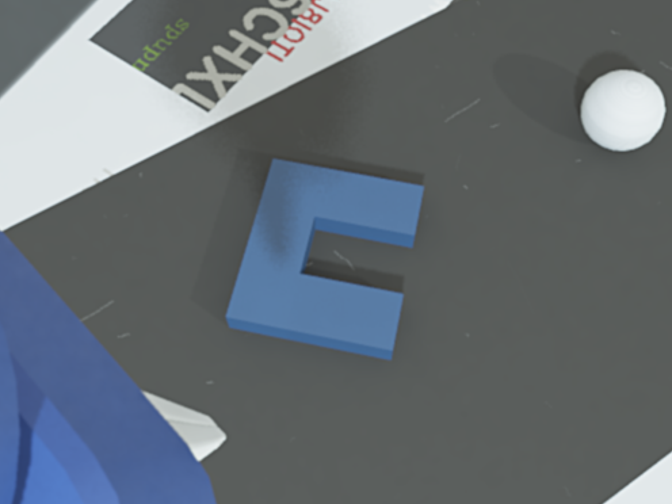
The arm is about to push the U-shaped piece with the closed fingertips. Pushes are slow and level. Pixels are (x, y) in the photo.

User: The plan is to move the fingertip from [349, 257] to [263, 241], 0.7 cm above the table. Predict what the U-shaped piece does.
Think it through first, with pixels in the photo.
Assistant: In the photo, it goes mostly left.
The center of mass is at [321, 253].
The push's line passes through the center of mass.
Pushing left, through the center of mass, slides it with almost no turn.
Answer: It slides along with almost no turn.
